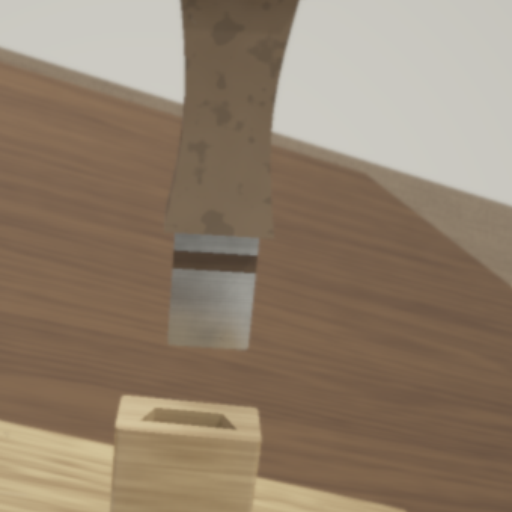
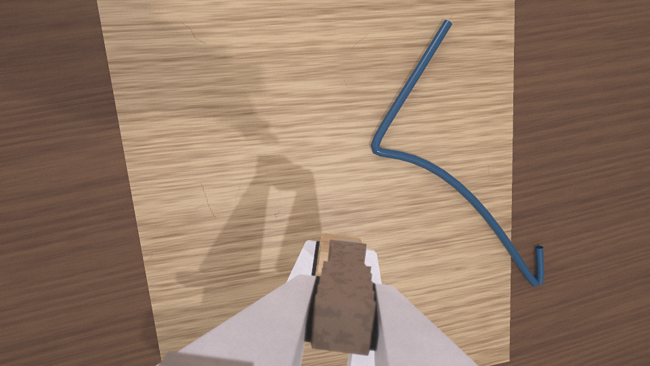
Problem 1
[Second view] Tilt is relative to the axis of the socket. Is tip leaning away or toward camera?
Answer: toward
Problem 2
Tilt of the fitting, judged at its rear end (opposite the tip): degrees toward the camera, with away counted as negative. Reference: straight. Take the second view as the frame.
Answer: -2°
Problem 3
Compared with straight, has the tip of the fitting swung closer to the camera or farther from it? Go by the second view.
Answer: closer
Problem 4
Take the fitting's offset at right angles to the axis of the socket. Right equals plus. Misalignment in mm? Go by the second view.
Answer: 3.7 mm
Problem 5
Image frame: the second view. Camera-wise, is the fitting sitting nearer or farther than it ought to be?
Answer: nearer
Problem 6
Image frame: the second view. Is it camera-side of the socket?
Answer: Yes.
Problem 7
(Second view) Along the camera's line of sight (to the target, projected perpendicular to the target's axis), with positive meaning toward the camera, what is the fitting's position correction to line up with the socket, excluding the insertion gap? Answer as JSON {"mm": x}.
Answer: {"mm": -13.2}
